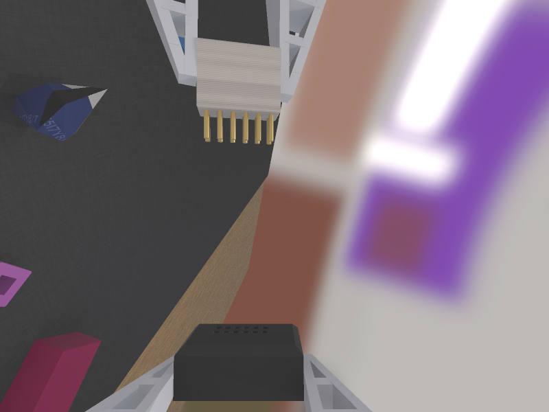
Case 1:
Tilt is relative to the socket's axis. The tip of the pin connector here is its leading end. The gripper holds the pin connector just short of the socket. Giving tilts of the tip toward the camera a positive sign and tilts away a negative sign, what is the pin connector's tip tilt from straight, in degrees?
-4°

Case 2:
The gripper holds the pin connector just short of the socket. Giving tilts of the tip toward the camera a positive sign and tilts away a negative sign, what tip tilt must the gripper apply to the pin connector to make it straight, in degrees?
+4°

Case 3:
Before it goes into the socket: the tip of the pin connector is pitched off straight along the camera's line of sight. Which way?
Away from the lens

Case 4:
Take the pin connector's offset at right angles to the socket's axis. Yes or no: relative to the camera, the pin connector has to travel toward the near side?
No

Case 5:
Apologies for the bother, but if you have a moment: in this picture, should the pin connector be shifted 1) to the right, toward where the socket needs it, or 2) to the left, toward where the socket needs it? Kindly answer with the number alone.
1

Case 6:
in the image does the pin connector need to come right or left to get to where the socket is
right
